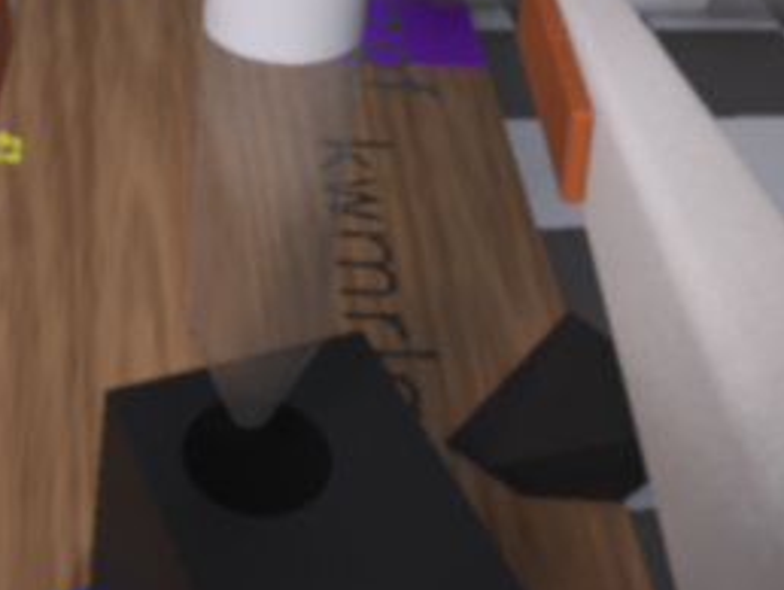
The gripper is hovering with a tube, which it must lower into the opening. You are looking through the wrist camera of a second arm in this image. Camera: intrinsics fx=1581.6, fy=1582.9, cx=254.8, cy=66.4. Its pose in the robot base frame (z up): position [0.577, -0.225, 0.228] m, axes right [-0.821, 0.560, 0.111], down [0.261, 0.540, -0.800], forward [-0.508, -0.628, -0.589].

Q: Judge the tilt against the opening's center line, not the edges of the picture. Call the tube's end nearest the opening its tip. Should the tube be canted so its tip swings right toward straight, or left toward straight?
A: Left
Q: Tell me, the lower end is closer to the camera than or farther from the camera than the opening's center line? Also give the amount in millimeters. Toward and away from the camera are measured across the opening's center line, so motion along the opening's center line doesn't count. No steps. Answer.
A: farther, 0.2 mm
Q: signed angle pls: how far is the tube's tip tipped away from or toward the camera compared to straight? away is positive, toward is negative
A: -6°
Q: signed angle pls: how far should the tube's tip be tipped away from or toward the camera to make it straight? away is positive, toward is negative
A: +6°
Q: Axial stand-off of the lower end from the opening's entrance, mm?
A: 6.8 mm
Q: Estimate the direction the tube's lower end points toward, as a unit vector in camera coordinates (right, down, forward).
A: [-0.07, 0.87, 0.50]
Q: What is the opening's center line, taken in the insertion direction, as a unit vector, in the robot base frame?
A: [0.00, 0.00, -1.00]
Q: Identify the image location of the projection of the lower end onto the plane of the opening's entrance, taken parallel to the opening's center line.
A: (244, 451)
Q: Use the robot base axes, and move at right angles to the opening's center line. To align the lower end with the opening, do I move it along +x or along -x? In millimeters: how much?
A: -x, 1.2 mm
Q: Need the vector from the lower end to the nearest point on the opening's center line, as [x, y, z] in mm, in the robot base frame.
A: [-1.2, 1.3, 0.0]
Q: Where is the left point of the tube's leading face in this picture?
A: (232, 414)
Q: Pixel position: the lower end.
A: (249, 416)
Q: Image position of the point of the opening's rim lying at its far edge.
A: (266, 397)
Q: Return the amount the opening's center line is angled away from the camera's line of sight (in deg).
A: 40°
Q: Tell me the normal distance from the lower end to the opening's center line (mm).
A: 1.8 mm
